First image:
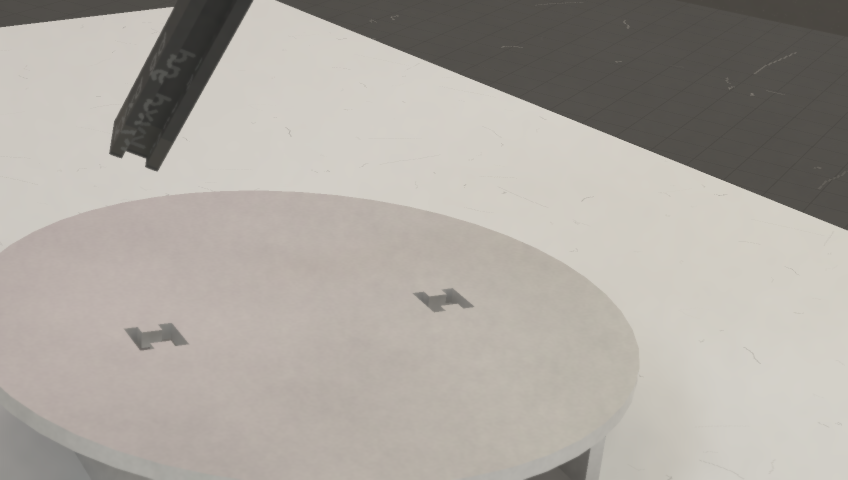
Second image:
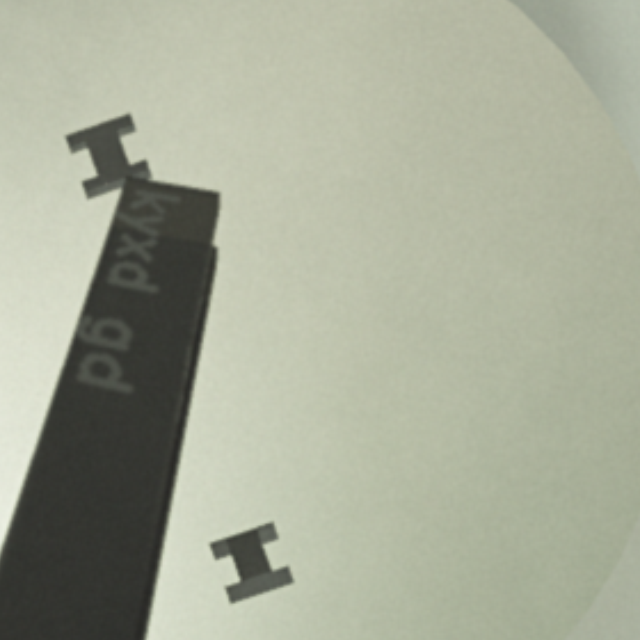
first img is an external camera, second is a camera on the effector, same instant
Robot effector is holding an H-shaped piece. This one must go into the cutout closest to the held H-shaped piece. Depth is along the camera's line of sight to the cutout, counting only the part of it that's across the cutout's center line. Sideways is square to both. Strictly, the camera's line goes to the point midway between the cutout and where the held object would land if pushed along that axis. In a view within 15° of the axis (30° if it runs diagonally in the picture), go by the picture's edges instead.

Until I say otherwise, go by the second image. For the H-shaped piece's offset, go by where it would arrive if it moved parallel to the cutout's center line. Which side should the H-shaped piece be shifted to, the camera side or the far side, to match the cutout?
The far side, 3.9 mm.
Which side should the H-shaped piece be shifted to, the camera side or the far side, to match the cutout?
The far side, 3.9 mm.
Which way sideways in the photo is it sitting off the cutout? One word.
right
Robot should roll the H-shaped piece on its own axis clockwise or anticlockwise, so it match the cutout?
anticlockwise
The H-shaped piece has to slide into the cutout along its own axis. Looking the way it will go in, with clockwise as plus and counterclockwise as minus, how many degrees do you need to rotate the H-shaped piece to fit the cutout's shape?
-19°
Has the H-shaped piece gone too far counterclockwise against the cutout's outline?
No
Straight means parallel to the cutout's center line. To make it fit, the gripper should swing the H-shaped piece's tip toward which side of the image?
Left
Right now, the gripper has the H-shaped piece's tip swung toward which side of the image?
Right
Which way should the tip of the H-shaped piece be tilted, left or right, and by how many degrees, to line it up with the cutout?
Left, 27 degrees
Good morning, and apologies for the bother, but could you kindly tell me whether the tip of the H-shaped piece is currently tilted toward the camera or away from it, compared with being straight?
Toward
